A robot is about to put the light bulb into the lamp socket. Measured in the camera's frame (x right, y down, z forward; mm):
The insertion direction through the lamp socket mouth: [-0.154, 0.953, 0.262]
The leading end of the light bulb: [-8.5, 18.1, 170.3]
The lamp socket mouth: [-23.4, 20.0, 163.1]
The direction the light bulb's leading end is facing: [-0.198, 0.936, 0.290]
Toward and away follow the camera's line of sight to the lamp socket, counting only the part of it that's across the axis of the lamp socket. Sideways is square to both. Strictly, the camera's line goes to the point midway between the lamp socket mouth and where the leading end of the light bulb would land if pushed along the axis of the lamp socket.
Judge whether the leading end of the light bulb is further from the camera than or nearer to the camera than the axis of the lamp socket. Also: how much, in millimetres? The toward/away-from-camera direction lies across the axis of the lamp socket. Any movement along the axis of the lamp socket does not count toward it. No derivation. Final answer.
Further, 6.9 mm

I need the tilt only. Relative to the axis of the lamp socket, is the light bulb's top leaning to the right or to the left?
Right

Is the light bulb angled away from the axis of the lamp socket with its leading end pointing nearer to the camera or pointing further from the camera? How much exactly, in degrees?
Further, 2°

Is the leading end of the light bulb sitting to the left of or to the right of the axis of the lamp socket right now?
Right
